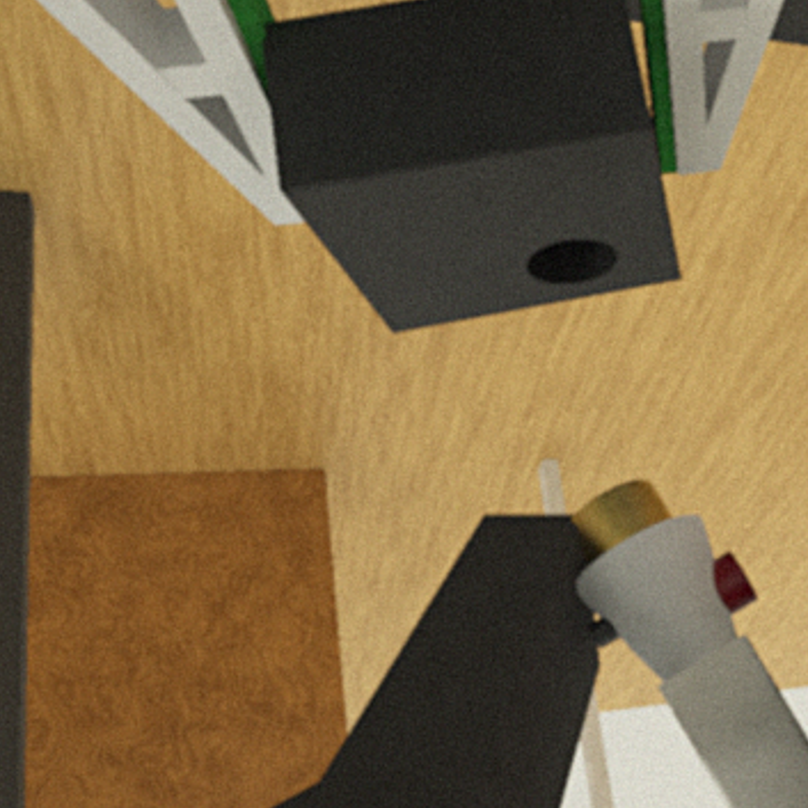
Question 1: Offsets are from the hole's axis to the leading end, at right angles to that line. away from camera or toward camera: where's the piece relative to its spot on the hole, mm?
toward camera, 1.5 mm

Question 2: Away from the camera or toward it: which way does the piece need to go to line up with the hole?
away

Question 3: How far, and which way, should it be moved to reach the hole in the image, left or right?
0.6 mm right

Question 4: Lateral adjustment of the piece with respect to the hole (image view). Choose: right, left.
Right

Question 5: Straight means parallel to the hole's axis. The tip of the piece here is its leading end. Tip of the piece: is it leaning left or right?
Left.

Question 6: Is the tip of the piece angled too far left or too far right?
Too far left

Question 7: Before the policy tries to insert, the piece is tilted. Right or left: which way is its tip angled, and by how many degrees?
Left, 19 degrees
